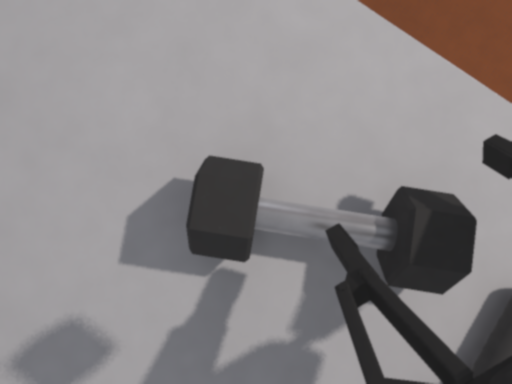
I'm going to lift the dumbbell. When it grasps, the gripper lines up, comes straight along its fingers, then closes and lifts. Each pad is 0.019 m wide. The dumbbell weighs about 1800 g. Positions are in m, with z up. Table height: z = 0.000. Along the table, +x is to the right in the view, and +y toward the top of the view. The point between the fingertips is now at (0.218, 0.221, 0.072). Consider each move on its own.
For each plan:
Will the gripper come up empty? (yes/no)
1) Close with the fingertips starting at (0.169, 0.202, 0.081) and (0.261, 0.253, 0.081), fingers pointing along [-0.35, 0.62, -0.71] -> yes
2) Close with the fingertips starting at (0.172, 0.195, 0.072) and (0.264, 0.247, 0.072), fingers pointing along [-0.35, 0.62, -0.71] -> yes
